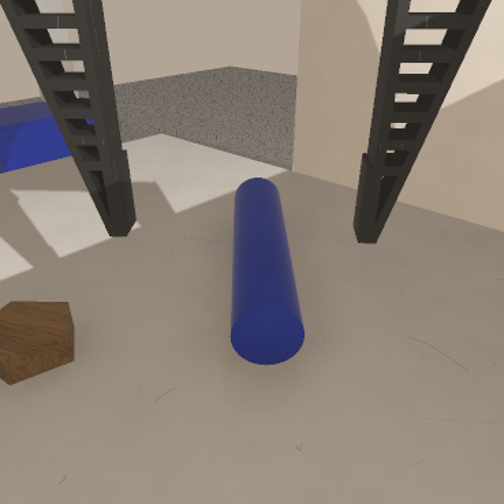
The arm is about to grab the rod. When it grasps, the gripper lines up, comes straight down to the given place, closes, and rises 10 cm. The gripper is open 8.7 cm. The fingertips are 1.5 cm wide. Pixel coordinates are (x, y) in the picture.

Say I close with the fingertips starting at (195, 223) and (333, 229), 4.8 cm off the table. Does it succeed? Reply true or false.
false
